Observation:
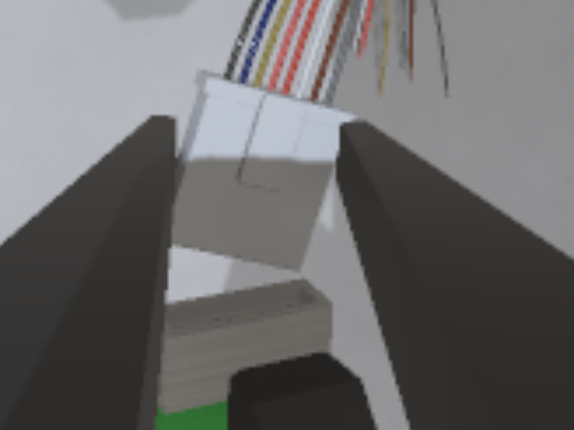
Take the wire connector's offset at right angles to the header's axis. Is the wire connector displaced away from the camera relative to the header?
Yes

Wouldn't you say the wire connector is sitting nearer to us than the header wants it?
No

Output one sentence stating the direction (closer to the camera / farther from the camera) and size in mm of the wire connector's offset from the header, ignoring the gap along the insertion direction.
The wire connector is 7.0 mm farther from the camera.

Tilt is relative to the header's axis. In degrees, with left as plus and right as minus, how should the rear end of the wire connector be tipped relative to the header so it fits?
+15.6°

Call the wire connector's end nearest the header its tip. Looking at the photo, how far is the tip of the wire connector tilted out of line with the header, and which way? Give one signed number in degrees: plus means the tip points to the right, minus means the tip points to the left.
-15.6°

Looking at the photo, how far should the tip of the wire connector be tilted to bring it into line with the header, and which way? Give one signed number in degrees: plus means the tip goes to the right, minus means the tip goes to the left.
15.6°

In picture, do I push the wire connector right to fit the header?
Yes

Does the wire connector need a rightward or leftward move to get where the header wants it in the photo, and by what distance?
Rightward, 1.7 mm

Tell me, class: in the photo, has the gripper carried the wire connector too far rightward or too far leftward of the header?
It has carried it too far leftward.

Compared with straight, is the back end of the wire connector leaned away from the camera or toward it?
Away from the camera

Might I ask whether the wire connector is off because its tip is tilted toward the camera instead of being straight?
Yes
